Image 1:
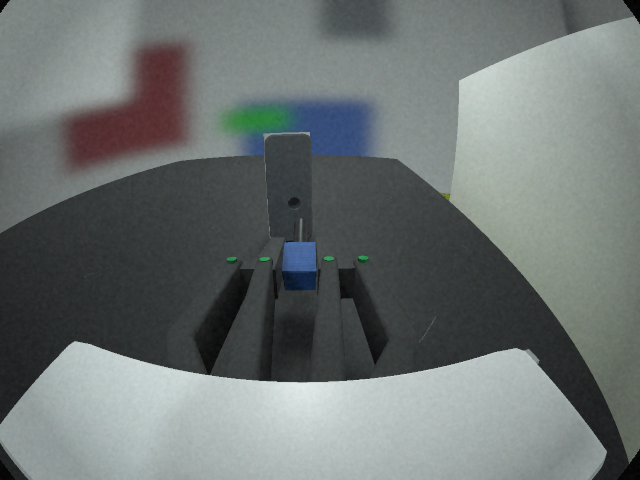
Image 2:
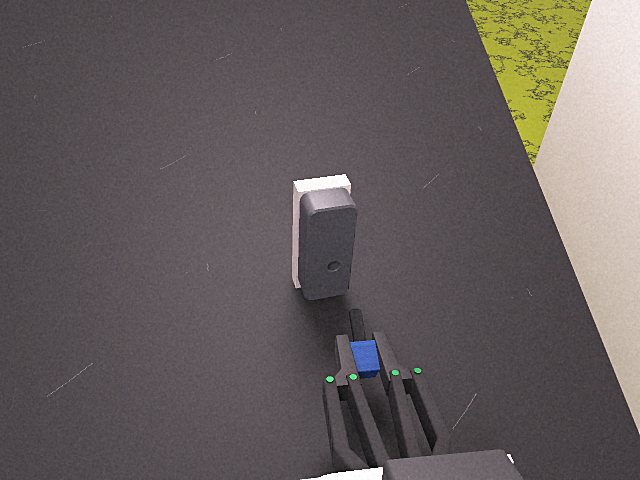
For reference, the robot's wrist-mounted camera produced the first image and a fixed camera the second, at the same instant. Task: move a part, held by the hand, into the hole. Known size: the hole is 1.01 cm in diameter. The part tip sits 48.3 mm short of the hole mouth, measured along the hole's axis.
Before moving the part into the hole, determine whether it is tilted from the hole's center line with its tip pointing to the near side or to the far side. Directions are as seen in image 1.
near side

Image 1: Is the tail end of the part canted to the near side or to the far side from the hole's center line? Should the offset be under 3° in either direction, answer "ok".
far side

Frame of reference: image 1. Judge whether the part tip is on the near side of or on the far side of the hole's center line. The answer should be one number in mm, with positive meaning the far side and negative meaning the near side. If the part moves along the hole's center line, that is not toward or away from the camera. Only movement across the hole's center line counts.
-0.5

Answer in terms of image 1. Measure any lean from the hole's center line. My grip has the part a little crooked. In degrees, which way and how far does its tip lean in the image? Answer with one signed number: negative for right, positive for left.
-12°

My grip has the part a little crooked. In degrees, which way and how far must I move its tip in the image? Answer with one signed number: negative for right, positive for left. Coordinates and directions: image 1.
12°

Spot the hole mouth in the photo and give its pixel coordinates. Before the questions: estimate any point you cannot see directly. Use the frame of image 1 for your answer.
[294, 203]

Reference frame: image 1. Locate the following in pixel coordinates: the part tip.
[301, 222]

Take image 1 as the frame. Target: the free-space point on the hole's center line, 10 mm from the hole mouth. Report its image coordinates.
[295, 207]

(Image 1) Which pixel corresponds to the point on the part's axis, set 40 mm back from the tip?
[300, 269]

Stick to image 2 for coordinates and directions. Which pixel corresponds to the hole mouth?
[333, 266]

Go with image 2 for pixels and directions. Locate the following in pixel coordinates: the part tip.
[354, 310]

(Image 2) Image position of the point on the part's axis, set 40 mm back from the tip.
[363, 363]

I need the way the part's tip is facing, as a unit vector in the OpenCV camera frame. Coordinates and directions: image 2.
[-0.12, -0.87, 0.48]

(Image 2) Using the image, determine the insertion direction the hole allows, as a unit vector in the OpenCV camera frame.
[-0.28, -0.64, 0.71]

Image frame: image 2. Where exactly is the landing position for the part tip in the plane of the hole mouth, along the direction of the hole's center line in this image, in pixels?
[334, 265]

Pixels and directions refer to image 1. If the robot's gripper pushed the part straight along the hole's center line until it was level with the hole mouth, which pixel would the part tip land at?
[295, 202]

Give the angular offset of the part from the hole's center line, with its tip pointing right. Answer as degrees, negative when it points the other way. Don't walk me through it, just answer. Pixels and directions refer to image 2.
14
